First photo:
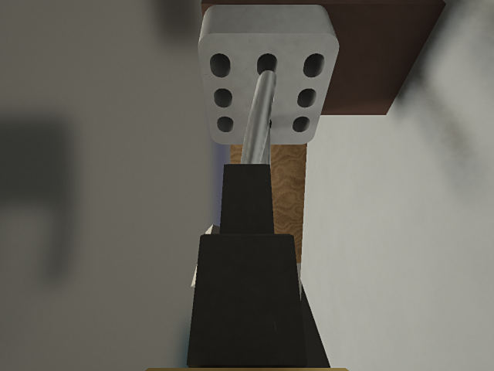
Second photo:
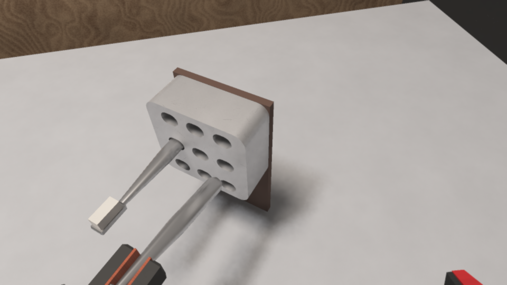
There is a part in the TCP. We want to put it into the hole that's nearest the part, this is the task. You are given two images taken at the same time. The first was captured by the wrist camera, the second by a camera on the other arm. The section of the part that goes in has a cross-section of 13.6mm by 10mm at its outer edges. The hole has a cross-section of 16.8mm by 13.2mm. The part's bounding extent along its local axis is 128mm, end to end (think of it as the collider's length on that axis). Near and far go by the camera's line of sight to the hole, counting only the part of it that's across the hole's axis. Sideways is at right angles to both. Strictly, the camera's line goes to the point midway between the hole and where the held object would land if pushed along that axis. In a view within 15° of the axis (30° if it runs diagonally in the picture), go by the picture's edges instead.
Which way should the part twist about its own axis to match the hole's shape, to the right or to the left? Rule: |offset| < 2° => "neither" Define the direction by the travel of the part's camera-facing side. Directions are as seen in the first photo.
Left
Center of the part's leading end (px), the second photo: x=217, y=180
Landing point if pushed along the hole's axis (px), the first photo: x=266, y=61

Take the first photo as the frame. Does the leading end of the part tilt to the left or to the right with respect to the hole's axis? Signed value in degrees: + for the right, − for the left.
10

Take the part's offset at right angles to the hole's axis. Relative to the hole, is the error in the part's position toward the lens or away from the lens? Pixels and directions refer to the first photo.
Toward the lens

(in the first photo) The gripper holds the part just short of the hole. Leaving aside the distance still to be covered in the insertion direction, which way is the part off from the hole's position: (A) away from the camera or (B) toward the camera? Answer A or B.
B
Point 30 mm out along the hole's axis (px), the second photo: x=204, y=193
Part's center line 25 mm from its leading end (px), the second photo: x=198, y=201
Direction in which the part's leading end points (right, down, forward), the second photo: [0.49, -0.54, 0.69]
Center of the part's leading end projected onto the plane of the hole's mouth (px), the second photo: x=228, y=166
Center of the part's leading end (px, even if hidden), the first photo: x=267, y=76
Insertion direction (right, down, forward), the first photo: [0.00, -0.82, 0.57]
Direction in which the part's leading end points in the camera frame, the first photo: [0.16, -0.82, 0.55]
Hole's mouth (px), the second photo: x=225, y=165

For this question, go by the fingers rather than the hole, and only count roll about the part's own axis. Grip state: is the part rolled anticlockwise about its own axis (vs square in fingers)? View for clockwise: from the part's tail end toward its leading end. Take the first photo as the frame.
No
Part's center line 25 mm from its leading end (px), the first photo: x=262, y=103
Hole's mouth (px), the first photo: x=267, y=65
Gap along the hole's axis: 15.7 mm
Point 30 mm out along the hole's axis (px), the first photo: x=269, y=95

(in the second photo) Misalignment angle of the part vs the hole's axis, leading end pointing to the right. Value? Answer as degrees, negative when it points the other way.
5

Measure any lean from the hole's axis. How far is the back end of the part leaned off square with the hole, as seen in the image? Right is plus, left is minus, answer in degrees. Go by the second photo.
-5°
